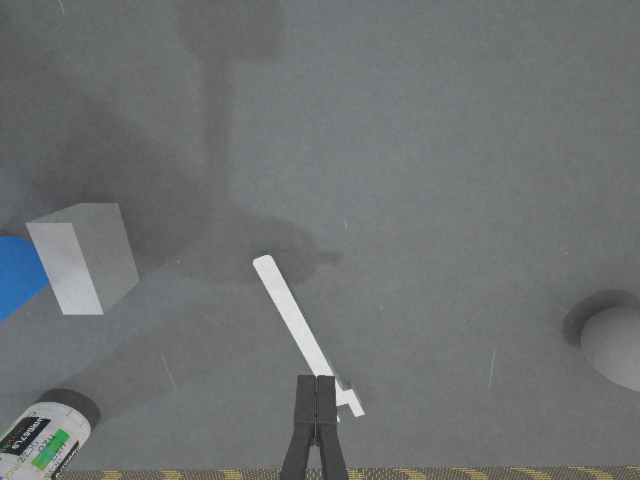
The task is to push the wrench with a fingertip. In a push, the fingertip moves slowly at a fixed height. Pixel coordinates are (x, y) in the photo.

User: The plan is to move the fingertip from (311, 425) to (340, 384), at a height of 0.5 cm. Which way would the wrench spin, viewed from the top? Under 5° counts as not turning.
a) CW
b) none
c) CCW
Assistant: c
